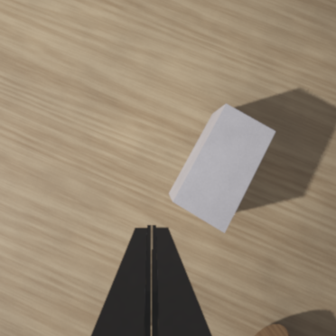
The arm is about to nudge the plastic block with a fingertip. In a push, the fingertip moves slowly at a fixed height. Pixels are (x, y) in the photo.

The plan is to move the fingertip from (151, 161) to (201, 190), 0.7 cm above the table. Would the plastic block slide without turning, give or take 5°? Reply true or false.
false
